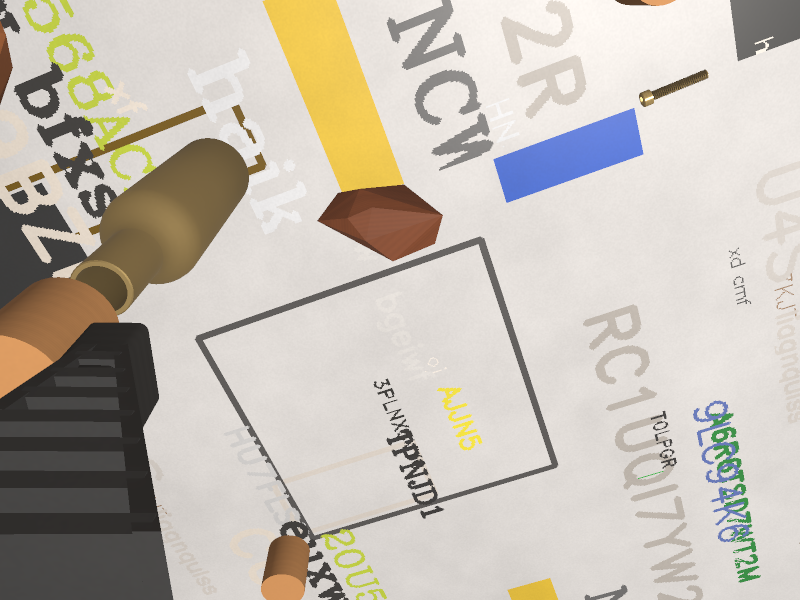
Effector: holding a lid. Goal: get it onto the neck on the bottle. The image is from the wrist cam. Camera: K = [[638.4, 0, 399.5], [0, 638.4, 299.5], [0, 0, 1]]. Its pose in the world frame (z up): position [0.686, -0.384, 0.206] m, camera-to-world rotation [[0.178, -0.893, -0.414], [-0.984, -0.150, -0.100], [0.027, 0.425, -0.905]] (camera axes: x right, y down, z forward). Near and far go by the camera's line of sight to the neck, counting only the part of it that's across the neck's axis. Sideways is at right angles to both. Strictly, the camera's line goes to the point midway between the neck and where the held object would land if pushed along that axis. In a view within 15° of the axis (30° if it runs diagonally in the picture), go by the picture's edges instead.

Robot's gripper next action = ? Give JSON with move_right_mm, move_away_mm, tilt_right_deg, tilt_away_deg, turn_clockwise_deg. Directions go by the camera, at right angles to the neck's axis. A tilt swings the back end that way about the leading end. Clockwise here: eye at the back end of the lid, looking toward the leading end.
{"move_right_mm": 0.0, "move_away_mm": 0.0, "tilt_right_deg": 0, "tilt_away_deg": 0, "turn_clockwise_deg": 0}
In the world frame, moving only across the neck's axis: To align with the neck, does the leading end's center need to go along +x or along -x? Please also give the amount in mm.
0.0 mm
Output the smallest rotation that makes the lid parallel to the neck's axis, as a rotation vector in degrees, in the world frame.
[0, 0, 0]
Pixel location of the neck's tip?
[101, 289]
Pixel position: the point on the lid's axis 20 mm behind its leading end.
[9, 384]
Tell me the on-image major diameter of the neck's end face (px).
67 px
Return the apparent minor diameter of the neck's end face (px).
54 px
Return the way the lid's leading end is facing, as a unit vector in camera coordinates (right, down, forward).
[-0.03, -0.42, 0.91]
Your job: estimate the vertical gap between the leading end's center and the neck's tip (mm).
14.1 mm
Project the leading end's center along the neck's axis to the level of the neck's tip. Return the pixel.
[101, 289]
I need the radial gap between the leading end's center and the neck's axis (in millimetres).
0.0 mm
